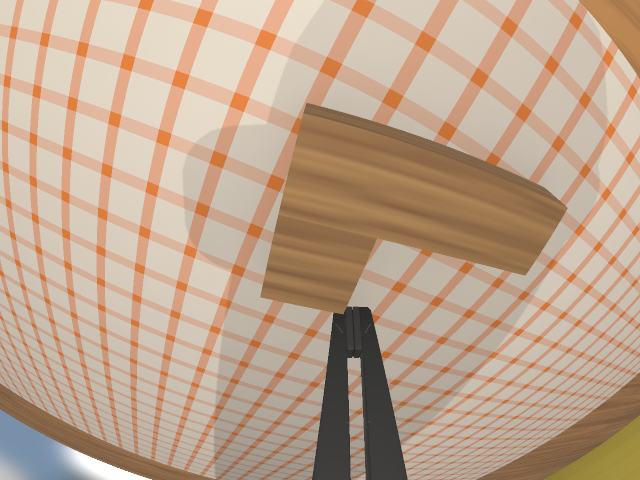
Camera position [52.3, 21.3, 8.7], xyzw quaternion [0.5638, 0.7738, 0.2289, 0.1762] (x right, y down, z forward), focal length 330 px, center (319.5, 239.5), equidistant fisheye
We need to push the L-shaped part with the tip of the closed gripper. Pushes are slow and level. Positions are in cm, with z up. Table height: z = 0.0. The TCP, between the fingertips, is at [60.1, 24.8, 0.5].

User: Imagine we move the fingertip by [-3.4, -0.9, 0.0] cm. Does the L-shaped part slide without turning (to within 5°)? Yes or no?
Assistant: No

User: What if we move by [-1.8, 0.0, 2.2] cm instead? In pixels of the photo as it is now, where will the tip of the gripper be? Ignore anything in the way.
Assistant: [379, 325]
